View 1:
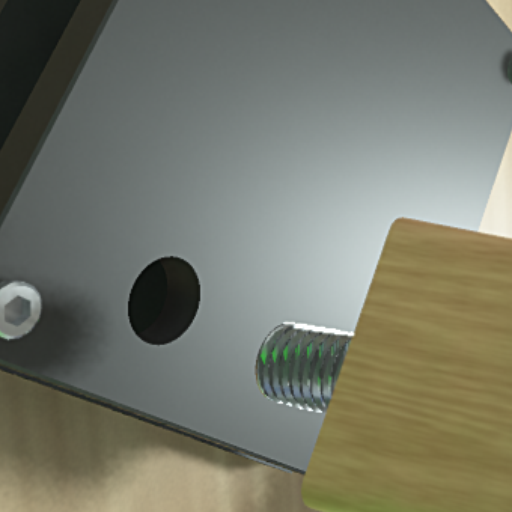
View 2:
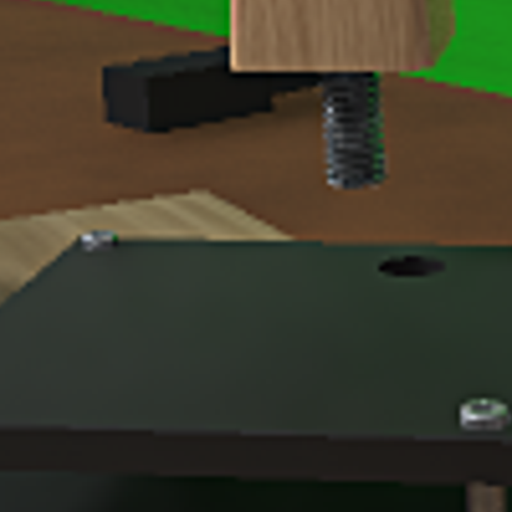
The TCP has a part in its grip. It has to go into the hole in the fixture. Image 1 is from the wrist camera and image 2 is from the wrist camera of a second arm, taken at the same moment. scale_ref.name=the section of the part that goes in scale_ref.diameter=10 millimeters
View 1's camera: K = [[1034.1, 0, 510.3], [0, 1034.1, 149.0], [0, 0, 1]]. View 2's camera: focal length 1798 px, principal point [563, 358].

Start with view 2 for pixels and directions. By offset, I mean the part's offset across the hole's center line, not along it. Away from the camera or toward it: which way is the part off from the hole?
away
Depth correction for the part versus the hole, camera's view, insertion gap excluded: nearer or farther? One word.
nearer
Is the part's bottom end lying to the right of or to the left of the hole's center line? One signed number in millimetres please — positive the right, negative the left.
-8.5
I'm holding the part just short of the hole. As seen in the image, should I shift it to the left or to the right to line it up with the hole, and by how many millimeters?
To the right, 8.5 mm
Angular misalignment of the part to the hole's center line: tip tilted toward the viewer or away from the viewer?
away
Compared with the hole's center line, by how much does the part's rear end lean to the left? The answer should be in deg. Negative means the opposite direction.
1
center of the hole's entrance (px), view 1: [165, 300]
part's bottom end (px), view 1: [281, 361]
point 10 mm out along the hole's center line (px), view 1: [221, 312]
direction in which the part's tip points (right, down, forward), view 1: [-0.86, -0.05, 0.51]
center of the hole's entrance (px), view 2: [412, 266]
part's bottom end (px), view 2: [356, 180]
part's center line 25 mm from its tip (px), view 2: [347, 27]
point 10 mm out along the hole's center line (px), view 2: [410, 207]
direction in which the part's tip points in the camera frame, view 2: [0.02, 0.93, 0.37]
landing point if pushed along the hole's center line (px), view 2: [359, 260]
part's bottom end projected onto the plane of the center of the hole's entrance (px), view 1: [206, 343]
